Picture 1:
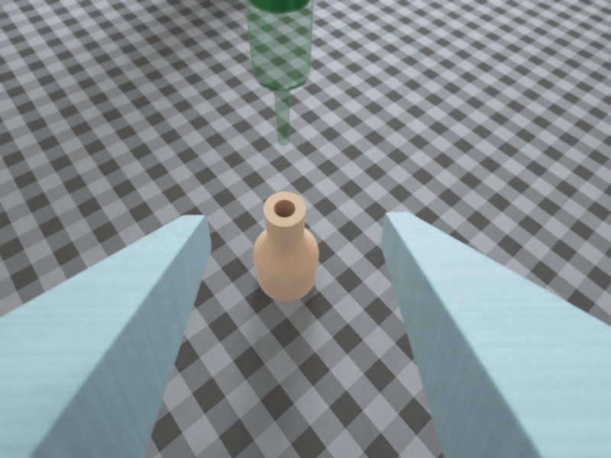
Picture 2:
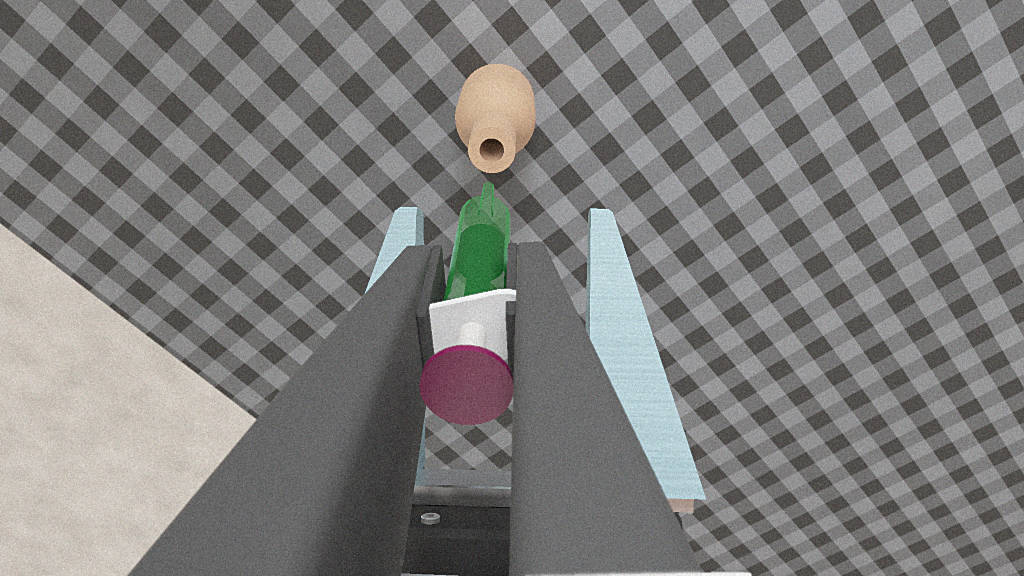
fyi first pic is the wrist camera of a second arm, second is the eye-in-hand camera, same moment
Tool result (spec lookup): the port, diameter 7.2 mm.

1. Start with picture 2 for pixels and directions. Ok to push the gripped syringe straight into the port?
Yes. It's lined up and straight, so push it straight in.
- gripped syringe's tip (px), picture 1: x=283, y=142
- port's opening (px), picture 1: x=284, y=208
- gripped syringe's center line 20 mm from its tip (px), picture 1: x=281, y=71
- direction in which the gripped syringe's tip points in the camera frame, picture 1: [-0.03, 0.51, 0.86]
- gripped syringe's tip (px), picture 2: x=488, y=187
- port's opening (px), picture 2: x=491, y=150
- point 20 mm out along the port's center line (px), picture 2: x=488, y=174
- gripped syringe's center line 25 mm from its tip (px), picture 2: x=484, y=228
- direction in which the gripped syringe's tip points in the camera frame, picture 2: [0.01, -0.50, 0.86]
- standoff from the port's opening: 30.0 mm
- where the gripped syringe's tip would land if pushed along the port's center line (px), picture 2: x=492, y=149
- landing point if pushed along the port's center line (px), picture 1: x=285, y=207
